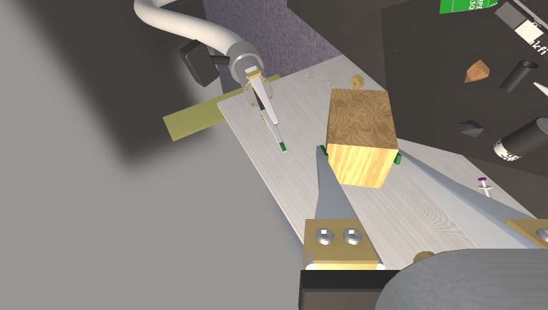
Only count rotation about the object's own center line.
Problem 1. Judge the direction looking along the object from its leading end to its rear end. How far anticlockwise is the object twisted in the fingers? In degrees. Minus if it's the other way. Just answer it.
-5
